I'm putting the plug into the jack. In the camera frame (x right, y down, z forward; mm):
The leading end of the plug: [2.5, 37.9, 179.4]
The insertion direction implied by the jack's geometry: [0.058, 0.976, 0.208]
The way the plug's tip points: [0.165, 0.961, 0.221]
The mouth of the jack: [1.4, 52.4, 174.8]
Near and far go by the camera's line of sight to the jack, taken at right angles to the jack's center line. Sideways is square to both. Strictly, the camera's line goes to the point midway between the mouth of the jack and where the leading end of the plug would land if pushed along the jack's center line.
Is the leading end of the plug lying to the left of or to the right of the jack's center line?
Right
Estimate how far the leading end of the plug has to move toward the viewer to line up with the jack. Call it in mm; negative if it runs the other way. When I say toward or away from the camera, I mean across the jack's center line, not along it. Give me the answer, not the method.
7.5
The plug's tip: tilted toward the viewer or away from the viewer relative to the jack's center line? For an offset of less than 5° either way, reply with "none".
none
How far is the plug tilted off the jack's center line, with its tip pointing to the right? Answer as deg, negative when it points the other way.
6
